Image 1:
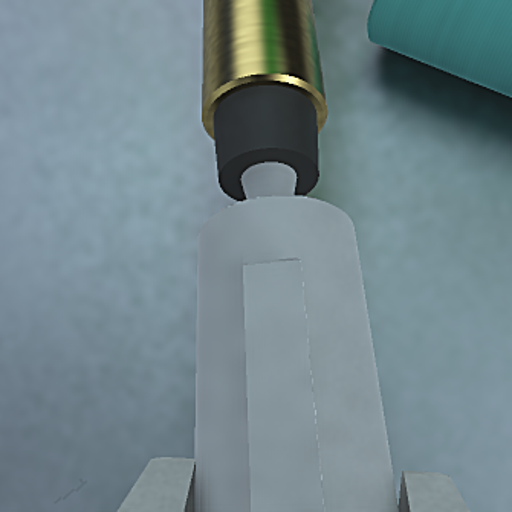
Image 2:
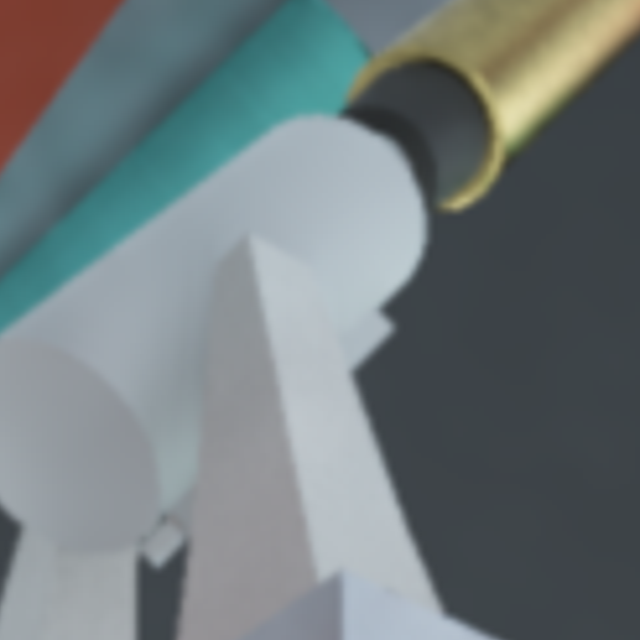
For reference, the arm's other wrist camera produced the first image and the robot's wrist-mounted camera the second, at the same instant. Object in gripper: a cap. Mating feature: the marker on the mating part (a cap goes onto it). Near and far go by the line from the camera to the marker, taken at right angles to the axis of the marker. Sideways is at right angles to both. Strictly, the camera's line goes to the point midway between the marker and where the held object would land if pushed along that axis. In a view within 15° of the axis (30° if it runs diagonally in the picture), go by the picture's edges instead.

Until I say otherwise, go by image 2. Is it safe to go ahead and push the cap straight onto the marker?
Yes. It's lined up and straight, so guide it straight on.
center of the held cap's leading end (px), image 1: [276, 236]
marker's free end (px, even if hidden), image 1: [271, 222]
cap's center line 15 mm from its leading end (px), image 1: [285, 362]
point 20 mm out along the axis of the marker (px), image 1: [282, 390]
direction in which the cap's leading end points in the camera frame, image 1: [-0.06, -0.79, 0.61]
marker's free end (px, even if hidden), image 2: [344, 196]
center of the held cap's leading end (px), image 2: [332, 211]
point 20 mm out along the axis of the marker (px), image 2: [235, 290]
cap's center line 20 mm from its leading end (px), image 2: [221, 307]
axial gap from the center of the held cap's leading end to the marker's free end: 2.2 mm
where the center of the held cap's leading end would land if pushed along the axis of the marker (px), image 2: [343, 201]
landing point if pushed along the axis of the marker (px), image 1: [275, 220]
